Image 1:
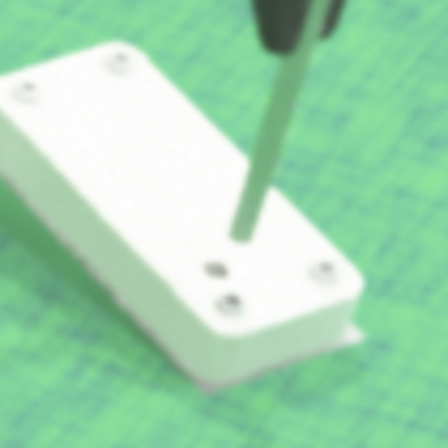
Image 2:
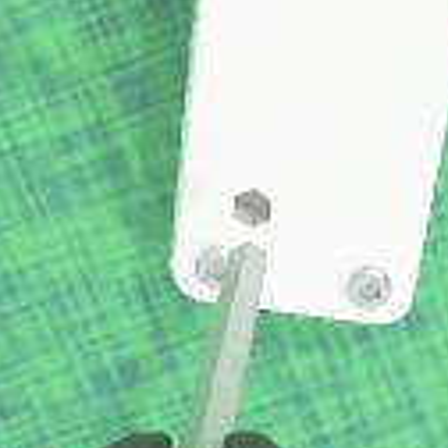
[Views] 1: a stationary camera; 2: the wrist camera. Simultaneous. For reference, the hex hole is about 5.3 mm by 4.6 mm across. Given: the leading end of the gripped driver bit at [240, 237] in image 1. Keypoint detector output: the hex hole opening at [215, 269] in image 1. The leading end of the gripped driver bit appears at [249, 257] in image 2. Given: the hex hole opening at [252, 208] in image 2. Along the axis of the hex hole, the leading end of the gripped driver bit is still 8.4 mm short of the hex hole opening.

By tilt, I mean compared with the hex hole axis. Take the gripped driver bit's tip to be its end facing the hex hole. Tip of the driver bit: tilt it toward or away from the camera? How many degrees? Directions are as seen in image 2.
Away, 2°
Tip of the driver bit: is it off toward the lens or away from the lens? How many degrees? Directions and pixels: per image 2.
Toward the lens, 2°
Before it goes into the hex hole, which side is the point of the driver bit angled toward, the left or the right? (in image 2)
It's angled toward the right.
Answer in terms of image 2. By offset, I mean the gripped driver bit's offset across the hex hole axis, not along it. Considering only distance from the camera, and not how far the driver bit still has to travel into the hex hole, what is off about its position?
It is too far from the camera
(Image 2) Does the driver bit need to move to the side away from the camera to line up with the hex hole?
No
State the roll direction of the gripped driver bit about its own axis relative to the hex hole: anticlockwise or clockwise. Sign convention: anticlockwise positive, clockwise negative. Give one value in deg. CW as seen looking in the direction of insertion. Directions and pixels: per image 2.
7
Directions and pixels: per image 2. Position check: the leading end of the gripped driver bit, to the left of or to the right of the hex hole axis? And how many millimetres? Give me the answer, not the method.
right, 0.5 mm
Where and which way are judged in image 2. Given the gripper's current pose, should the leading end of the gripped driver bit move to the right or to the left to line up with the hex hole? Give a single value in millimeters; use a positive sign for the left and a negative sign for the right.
0.5
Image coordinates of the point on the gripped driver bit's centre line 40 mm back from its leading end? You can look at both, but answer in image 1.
[301, 40]
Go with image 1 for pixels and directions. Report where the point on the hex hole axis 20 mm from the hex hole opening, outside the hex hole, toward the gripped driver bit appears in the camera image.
[247, 171]
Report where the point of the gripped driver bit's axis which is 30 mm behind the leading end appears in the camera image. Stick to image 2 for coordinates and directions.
[214, 399]
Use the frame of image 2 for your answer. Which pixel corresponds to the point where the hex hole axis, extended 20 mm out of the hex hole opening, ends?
[240, 286]
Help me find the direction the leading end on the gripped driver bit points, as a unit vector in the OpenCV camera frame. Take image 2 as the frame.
[0.09, -0.52, 0.85]
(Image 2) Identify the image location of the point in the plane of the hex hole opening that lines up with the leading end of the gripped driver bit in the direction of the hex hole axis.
[253, 226]
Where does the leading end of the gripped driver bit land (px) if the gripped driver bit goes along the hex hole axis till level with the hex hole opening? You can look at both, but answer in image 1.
[226, 278]
